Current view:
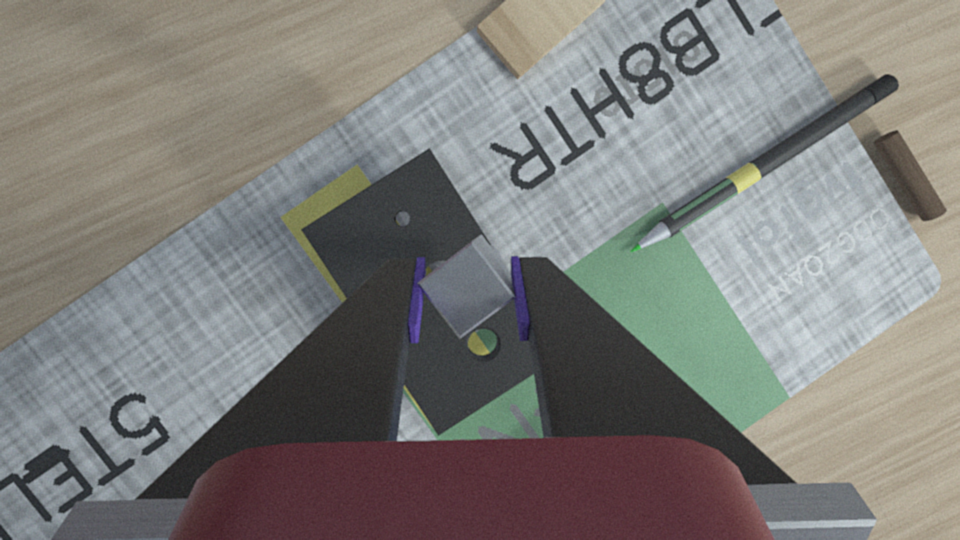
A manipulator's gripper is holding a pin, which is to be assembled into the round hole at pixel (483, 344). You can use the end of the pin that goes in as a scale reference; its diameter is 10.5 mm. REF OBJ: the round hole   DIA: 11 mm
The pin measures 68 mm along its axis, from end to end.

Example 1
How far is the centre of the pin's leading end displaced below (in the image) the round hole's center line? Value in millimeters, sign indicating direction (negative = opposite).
-31.6
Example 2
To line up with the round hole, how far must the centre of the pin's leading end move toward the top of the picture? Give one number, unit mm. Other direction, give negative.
-31.6
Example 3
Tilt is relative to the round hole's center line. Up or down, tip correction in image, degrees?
Down 2.2°
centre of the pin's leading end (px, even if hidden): (485, 260)
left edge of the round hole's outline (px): (468, 344)
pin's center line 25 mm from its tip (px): (480, 268)
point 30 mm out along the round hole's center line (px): (489, 363)
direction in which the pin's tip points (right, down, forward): [0.06, -0.10, 0.99]
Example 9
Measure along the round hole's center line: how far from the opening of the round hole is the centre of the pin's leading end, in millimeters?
Can't tell exactly from nearly end-on: probably 5 to 27 mm. A side view would help.
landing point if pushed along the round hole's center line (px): (480, 257)
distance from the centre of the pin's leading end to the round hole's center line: 31.7 mm
